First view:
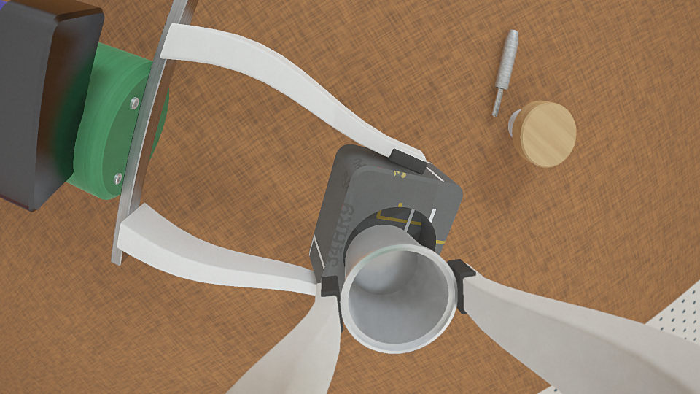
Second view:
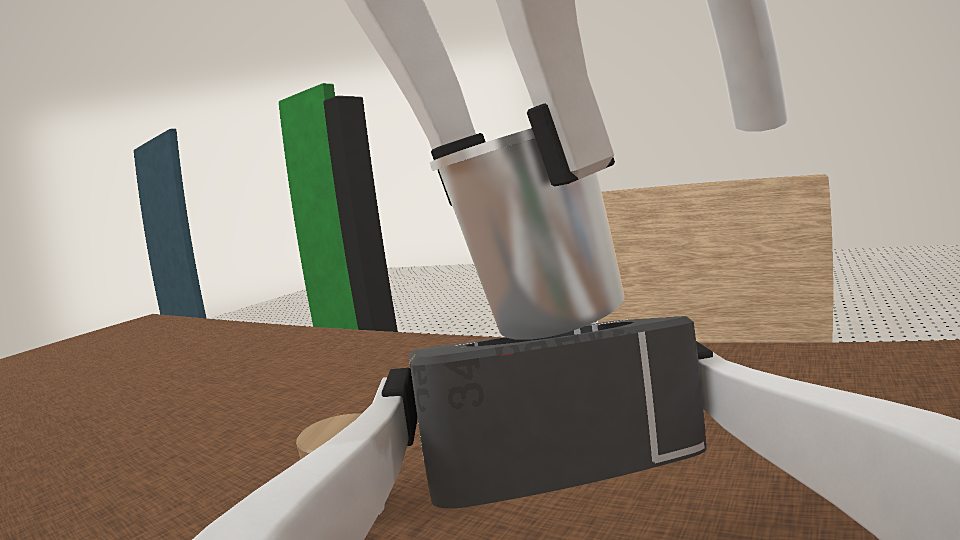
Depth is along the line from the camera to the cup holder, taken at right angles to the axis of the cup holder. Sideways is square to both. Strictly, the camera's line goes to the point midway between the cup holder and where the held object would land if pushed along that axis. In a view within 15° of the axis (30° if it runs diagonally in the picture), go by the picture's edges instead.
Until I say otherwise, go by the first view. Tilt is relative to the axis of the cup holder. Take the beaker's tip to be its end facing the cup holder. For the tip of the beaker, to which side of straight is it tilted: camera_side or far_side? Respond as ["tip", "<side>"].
["tip", "far_side"]
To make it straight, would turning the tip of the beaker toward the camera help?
Yes
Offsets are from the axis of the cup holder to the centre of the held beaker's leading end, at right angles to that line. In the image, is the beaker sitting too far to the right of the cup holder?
No
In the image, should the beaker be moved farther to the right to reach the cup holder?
Yes
